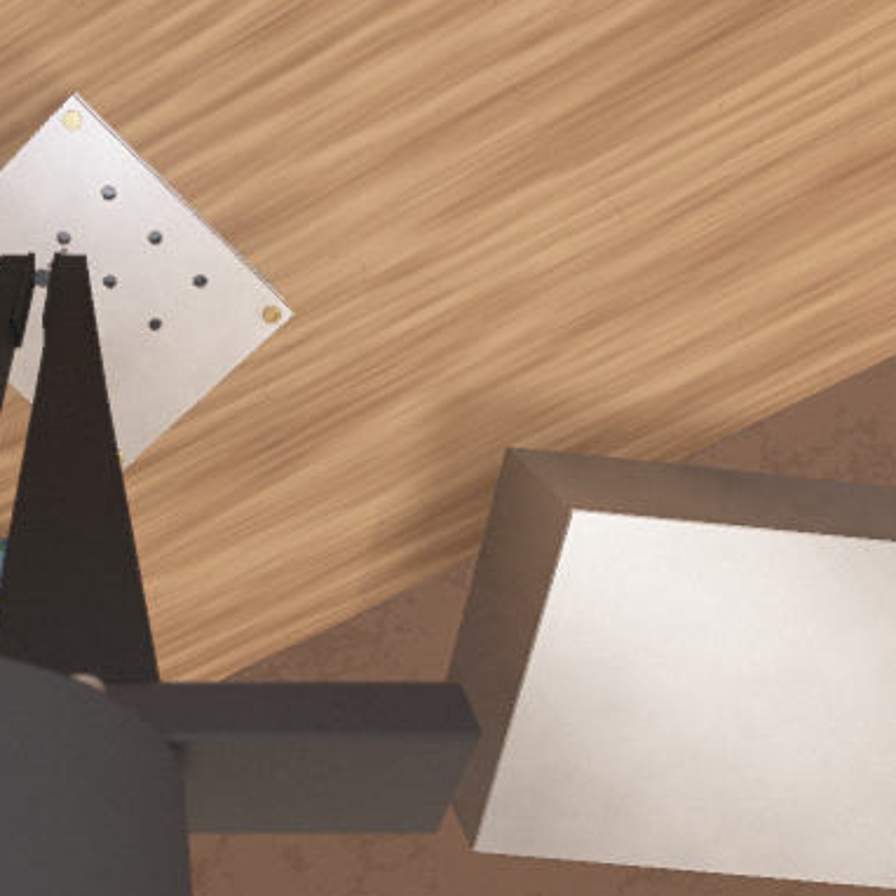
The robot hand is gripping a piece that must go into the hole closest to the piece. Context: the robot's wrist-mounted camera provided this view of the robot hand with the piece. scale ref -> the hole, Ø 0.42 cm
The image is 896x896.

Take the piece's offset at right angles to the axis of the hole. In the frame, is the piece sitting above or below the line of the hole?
Below

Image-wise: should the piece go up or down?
Up

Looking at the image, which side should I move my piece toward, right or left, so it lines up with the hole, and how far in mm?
Left, 1.5 mm

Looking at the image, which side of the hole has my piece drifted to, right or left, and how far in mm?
Right, 1.5 mm

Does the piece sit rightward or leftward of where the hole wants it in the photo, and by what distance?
Rightward, 1.5 mm

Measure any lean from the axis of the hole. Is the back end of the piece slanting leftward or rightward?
It slants leftward.

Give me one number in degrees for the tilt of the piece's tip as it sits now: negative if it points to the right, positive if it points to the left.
-9°
